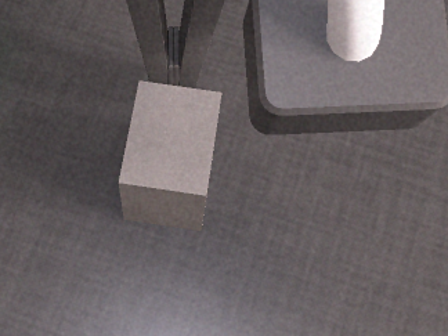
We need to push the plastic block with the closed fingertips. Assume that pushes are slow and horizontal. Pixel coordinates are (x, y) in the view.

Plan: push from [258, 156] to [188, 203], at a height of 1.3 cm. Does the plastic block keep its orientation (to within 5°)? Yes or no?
No
